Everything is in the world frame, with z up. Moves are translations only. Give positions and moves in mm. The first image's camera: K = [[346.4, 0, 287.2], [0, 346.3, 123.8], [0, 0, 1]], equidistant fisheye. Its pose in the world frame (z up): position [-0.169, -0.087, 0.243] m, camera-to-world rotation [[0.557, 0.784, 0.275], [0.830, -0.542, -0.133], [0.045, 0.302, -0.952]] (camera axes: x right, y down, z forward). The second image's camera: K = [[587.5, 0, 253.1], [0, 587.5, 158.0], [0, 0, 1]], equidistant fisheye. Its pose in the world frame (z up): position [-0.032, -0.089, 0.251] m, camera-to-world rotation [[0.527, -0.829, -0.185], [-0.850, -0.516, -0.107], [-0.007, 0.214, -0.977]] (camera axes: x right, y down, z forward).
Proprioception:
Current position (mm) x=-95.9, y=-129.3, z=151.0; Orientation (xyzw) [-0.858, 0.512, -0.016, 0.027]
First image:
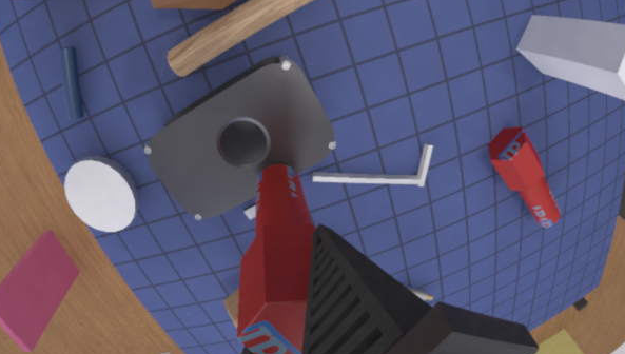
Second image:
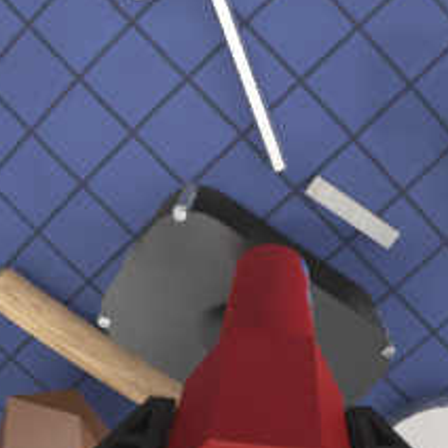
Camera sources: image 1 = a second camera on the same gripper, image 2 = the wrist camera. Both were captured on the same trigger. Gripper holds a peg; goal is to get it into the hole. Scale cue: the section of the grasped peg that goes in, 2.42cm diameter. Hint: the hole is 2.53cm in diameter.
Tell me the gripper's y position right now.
-129.3
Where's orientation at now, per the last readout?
[-0.858, 0.512, -0.016, 0.027]
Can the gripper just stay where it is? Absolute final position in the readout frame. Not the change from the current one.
x=-95.9, y=-129.3, z=151.0
